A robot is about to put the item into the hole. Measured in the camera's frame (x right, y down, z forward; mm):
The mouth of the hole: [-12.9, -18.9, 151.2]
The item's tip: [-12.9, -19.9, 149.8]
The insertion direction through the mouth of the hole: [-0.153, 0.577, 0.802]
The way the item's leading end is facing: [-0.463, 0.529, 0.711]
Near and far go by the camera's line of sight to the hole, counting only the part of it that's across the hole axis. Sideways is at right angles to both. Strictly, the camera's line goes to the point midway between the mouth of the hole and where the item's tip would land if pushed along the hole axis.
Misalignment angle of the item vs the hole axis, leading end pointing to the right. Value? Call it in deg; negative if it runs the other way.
-19
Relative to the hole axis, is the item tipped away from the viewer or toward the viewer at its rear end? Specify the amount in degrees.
2° away
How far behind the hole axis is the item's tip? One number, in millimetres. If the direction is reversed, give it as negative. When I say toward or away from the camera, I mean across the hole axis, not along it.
-0.1
